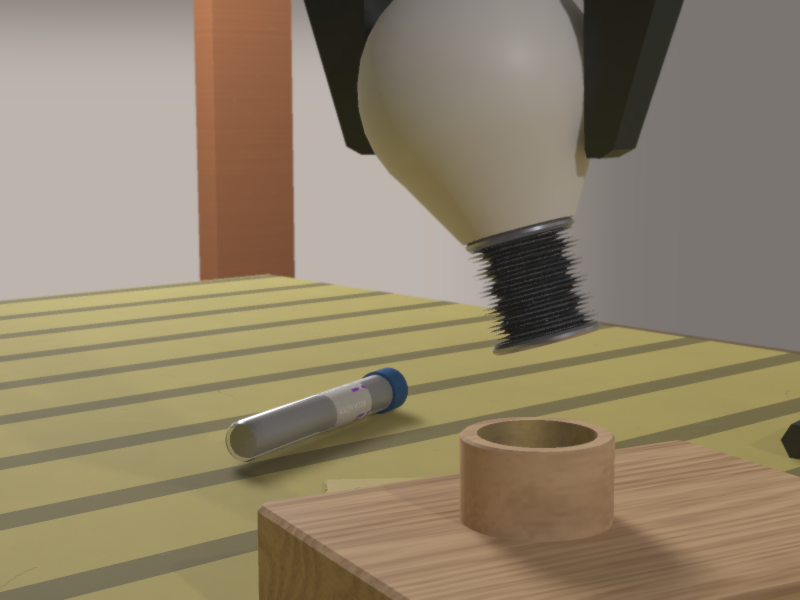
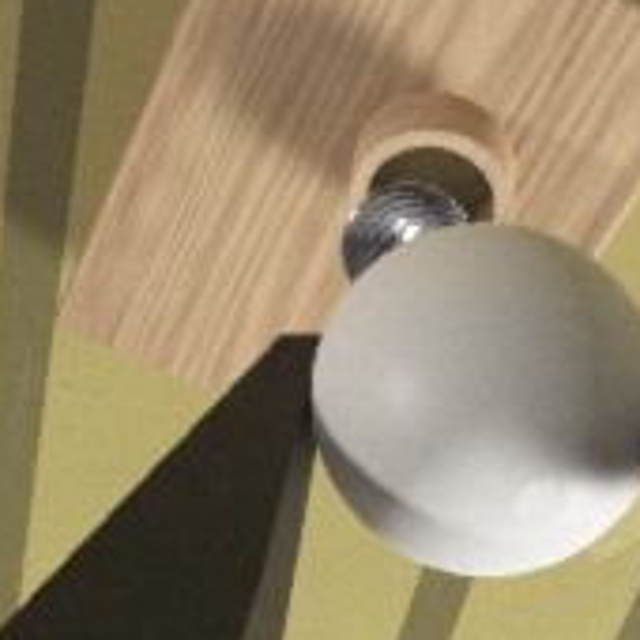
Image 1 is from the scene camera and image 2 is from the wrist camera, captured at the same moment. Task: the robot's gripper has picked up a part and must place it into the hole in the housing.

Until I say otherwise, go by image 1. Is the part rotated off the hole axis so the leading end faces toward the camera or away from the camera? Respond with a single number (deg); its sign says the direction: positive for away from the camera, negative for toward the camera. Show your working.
If it were straight, the part would be seen about 80° from end-on
It's seen about 88° from end-on
Its rear end leans 88 - 80 = 8° away from the camera, so its leading end points toward the camera
So: -8
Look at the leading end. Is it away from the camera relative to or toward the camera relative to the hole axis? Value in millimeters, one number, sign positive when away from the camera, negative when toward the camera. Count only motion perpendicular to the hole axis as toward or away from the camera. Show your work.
Image 1: leading end at [547, 342], hole at [537, 433]
Image 2: leading end at [402, 240], hole at [430, 207]
Let g be the gap along the axis, d the offset away from image 1's camera, and s the offset to the right in image 1
s ≈ 1.4 mm
In image 1 it looks 13.3 mm out along the axis: 0.97 g + 0.23 d = 13.3
In image 2 it looks 4.5 mm out along the axis: 0.44 g + 0.75 d + 0.49 s = 4.5
Solving: g = 14.5 mm, d = -3.4 mm
So: -3.4
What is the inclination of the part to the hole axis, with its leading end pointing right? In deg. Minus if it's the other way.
+15
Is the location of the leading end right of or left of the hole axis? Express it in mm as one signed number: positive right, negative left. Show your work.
Leading end at [547, 342], hole at [537, 433]
Gap along the axis ≈ 14.5 mm
Pushed straight in, it lands at [546, 438]
Its miss has a component of 9.5 px right
Scale that way ≈ 6.72 px/mm
Offset = 9.5 / 6.72 = 1.4 mm
So: +1.4
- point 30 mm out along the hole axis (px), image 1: [539, 235]
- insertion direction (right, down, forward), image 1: [0.00, 0.99, 0.14]
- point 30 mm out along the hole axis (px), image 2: [419, 318]
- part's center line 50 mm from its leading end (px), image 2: [521, 461]
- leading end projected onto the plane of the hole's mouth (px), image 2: [409, 191]
